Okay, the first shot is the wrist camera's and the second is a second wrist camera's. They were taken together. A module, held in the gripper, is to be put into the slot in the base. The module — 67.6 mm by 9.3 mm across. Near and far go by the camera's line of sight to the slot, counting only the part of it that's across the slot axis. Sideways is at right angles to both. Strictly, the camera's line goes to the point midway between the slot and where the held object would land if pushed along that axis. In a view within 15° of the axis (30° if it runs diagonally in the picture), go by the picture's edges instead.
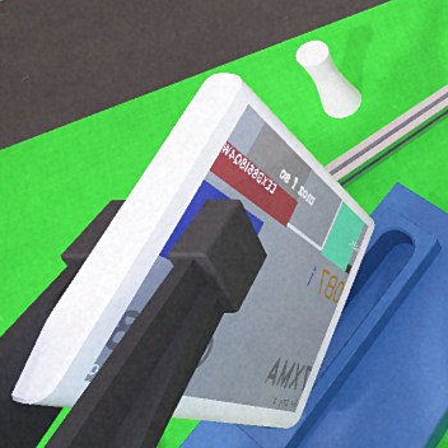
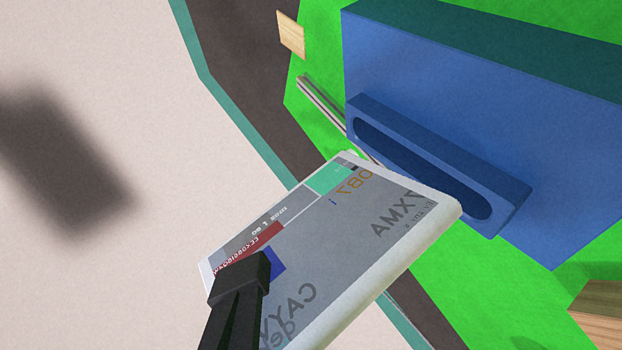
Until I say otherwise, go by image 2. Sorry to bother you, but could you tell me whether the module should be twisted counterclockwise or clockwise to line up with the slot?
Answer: Clockwise

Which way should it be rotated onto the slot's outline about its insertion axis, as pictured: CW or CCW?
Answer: CW

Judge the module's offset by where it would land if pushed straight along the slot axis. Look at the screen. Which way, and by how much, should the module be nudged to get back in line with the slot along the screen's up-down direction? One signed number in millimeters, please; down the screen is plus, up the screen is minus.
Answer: +0.7 mm

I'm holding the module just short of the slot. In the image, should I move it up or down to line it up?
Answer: down

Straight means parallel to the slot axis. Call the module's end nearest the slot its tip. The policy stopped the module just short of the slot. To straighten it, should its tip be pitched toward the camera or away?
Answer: Its tip should be pitched away from the camera.

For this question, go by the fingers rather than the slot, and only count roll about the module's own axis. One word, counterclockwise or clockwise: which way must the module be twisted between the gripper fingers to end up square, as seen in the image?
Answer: counterclockwise

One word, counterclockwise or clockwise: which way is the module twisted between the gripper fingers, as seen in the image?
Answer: clockwise

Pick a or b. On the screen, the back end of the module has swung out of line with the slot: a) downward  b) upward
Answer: a

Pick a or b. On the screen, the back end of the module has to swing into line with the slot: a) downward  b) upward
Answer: b
